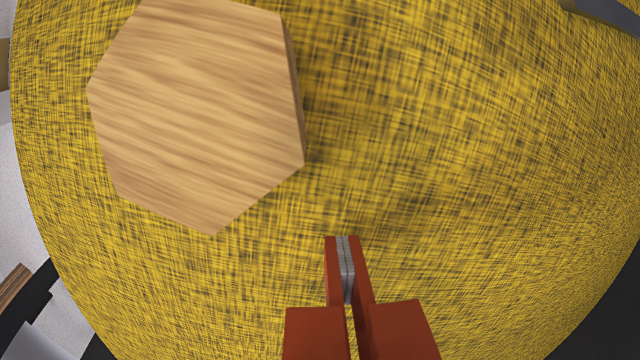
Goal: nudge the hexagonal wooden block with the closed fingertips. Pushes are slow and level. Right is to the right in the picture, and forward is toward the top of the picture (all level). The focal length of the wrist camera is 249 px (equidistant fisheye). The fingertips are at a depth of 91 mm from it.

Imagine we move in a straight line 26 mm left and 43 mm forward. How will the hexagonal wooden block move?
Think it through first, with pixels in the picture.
The push goes from (340, 252) to (259, 139).
In the picture, it goes mostly up.
The center of mass is at (197, 108). Projected to the push's height, it's at (204, 106).
The push's line passes right of the center of mass.
Pushing up, right of the center of mass, turns it counterclockwise.
Answer: It slides, and turns counterclockwise by about 10° (seen from above).

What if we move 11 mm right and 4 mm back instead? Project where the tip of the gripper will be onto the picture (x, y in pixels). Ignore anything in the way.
(368, 259)
